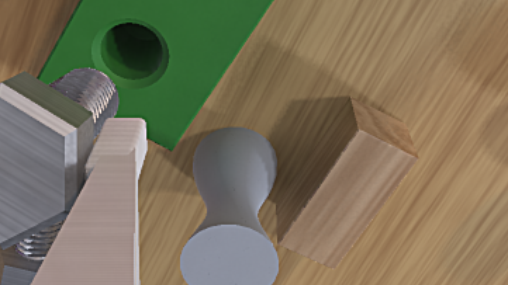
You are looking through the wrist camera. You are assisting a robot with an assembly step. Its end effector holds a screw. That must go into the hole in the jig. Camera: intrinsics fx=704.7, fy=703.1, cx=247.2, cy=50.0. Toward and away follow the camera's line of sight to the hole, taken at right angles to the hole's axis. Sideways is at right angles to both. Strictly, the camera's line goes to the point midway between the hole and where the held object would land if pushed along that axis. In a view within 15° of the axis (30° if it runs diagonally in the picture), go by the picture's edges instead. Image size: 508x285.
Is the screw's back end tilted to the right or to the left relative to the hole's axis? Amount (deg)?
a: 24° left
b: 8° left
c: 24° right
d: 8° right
b
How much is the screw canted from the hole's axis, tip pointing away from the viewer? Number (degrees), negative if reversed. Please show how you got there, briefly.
Tip at (87, 98)
50 mm back along its center line: (12, 159)
If it were straight, that would be at (24, 230)
The difference has a component of 54.6 px toward the viewer
At about 4.61 px/mm, that's 54.6 / 4.61 = 11.8 mm
Its back end leans asin(11.8 / 50) = 14° that way, so its tip points away from the viewer
=> 14
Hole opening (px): (130, 54)
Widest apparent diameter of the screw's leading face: 60 px
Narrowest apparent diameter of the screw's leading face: 57 px
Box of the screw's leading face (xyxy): [58, 69, 117, 127]
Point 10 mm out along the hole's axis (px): (124, 70)
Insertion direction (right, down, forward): [0.02, -0.41, 0.91]
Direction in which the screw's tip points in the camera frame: [0.03, -0.14, 0.99]
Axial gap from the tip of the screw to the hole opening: 26.3 mm
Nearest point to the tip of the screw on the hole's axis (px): (112, 99)
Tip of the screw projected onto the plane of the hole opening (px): (108, 54)
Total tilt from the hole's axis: 16°
